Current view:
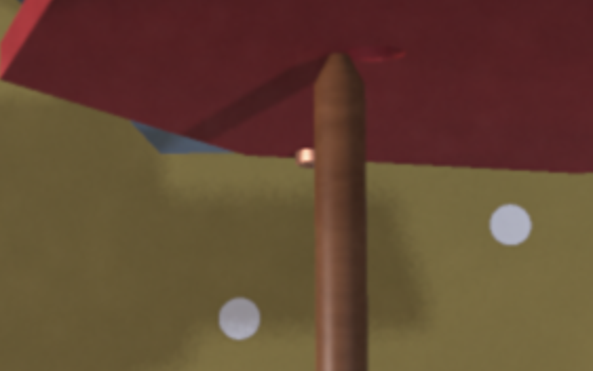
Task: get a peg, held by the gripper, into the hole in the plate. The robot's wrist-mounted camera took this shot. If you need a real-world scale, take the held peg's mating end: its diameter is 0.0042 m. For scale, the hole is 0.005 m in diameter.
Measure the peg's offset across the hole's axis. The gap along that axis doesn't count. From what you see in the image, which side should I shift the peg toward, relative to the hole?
The right

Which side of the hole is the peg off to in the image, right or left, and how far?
Left, 2.8 mm
